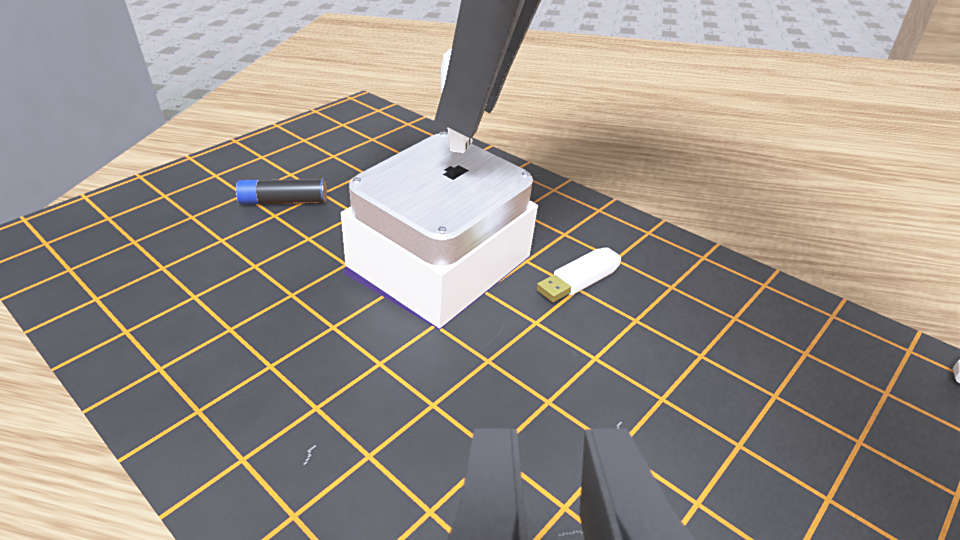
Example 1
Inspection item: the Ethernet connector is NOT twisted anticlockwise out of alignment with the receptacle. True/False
False

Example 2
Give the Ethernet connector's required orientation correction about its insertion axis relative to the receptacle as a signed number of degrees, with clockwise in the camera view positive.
20°

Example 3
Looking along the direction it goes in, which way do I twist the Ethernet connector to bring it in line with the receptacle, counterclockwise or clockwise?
Twist it 20° clockwise.

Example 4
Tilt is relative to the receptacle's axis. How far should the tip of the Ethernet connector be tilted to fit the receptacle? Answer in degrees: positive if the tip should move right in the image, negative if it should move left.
-4°

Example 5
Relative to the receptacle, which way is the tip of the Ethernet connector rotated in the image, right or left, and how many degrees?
Right, 4 degrees

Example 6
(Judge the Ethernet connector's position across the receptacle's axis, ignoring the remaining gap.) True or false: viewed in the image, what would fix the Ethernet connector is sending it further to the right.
False

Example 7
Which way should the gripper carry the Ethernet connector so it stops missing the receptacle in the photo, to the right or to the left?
It should carry it to the left.

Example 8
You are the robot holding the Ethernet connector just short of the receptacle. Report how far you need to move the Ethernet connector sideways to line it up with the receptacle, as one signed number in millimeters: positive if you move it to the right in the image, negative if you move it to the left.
-2 mm

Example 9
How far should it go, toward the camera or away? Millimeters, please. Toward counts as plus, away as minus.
+3 mm
